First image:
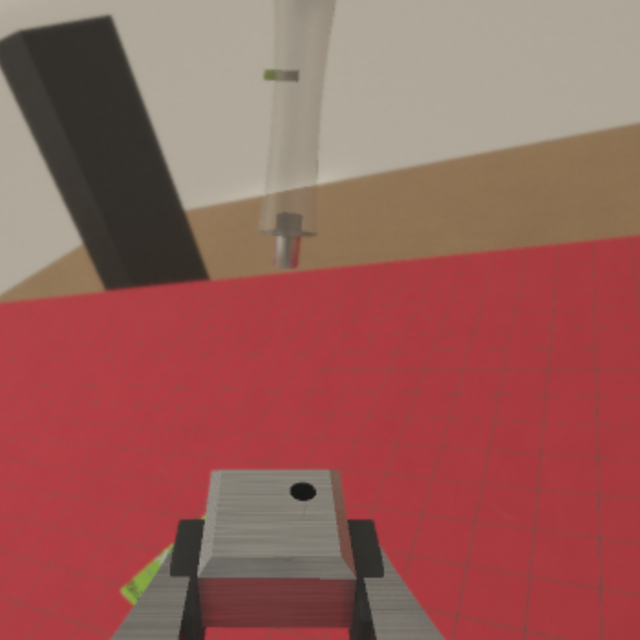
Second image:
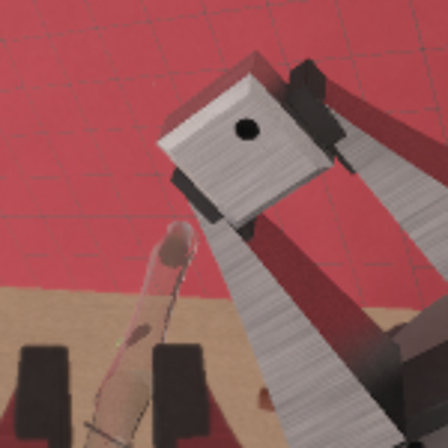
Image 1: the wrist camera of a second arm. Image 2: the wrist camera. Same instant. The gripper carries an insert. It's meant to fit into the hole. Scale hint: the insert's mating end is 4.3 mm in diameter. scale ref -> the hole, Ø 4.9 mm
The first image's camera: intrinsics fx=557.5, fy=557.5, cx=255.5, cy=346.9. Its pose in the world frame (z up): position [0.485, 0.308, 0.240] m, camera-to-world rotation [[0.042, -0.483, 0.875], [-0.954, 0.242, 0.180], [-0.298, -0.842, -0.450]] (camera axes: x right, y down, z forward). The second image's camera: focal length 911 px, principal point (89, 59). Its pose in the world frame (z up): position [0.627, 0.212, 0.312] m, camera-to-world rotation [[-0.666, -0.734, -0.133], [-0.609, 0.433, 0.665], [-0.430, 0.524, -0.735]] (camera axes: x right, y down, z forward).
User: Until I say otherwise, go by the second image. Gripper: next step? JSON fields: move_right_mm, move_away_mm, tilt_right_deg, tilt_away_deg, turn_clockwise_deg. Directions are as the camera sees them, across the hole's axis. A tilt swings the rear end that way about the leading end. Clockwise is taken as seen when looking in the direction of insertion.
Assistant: {"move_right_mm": 7.5, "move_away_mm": 1.5, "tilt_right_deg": 1, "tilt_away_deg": 6, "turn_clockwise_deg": 0}
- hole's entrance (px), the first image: (303, 491)
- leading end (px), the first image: (285, 265)
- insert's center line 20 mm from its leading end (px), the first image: (294, 140)
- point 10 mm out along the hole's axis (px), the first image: (303, 451)
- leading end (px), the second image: (180, 231)
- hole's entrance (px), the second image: (247, 129)
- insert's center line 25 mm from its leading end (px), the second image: (152, 312)
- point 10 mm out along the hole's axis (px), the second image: (242, 152)
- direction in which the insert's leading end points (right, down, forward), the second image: [0.25, -0.29, 0.92]
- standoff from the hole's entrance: 44.7 mm
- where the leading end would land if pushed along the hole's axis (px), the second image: (213, 115)
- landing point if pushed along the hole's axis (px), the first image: (285, 468)
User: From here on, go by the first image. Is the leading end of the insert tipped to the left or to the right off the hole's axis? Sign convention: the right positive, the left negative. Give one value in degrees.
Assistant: -4
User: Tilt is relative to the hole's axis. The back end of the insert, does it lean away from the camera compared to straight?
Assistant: Yes
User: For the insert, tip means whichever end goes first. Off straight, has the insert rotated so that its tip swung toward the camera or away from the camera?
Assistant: Toward the camera
